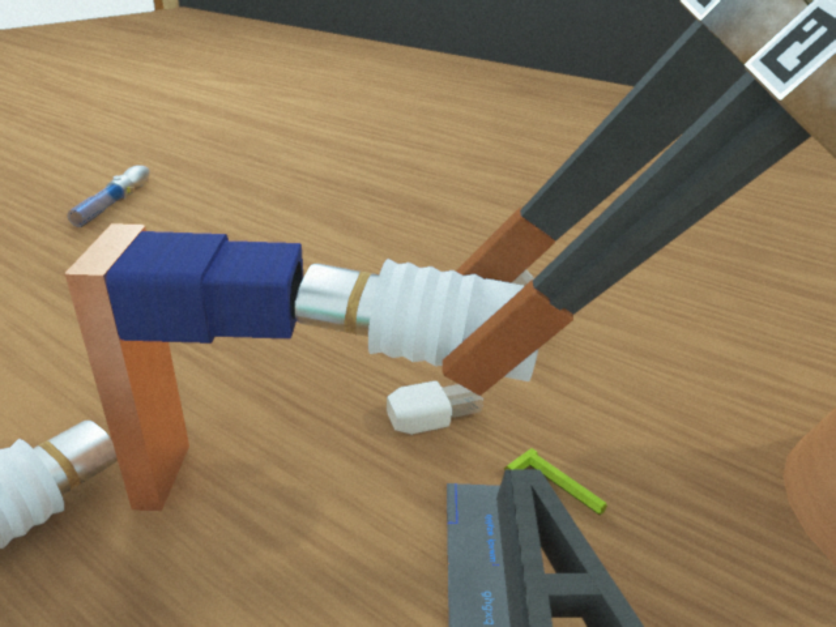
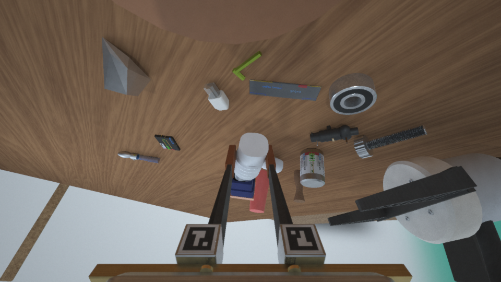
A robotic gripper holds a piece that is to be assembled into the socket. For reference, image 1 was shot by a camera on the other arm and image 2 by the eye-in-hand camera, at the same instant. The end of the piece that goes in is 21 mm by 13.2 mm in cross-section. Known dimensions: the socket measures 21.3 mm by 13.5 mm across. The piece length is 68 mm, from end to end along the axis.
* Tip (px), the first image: (306, 292)
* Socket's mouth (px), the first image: (296, 289)
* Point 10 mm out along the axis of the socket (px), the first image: (330, 290)
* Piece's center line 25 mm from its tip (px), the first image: (389, 308)
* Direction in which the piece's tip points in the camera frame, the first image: [-0.98, -0.18, 0.10]
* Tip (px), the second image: (243, 175)
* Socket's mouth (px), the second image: (241, 175)
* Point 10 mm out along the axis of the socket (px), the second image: (240, 172)
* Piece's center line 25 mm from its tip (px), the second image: (247, 166)
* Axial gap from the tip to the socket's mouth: 3 mm
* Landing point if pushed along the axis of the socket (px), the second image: (243, 177)
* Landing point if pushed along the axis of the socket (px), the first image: (294, 292)
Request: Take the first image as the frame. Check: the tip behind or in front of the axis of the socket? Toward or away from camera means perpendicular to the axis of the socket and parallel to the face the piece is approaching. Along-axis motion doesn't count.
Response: In front
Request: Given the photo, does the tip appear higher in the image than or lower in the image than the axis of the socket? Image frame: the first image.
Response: Lower
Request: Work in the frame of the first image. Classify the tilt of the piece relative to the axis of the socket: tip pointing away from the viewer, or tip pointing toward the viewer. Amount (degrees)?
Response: Away, 6°
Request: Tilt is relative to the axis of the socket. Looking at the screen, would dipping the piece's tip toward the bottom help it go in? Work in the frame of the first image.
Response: Yes
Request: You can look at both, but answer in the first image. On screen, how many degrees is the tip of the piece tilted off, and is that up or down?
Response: 8°, up
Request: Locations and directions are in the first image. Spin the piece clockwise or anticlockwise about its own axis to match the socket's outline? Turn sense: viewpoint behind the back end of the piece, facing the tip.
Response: Clockwise
